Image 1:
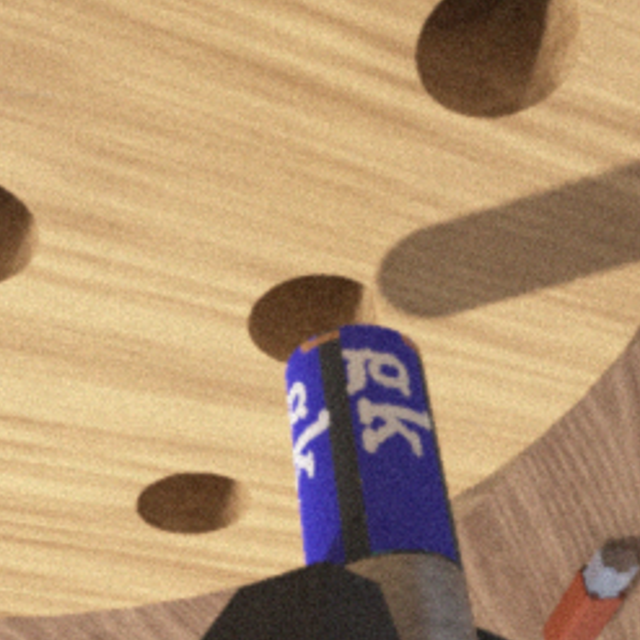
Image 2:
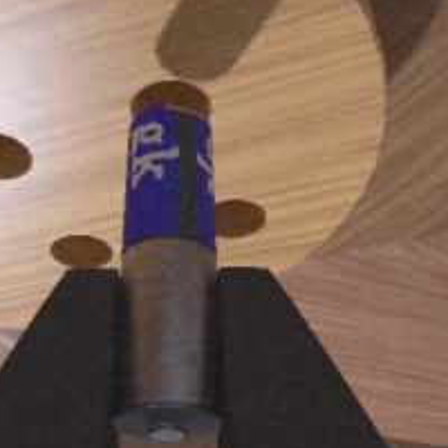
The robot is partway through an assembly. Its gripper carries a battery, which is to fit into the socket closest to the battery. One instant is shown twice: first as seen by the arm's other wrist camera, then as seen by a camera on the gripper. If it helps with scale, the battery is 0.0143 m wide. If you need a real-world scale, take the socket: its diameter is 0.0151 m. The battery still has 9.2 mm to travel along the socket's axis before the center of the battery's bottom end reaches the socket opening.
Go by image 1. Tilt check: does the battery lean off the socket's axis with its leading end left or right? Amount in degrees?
0°

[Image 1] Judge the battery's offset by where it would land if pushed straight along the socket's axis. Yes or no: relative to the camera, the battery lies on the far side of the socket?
No

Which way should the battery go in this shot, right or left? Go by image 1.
It should go left.
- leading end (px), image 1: (353, 367)
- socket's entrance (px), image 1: (316, 322)
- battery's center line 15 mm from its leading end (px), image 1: (372, 487)
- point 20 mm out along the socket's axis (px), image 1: (335, 472)
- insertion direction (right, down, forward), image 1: [-0.14, -0.80, 0.59]
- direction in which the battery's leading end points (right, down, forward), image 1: [-0.14, -0.80, 0.59]
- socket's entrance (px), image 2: (171, 109)
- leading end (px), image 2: (170, 131)
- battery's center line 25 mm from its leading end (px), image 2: (169, 255)
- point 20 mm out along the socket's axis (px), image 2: (170, 196)
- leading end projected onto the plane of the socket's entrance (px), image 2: (170, 93)
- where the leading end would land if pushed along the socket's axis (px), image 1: (343, 302)

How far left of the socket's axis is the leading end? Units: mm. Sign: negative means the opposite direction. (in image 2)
0
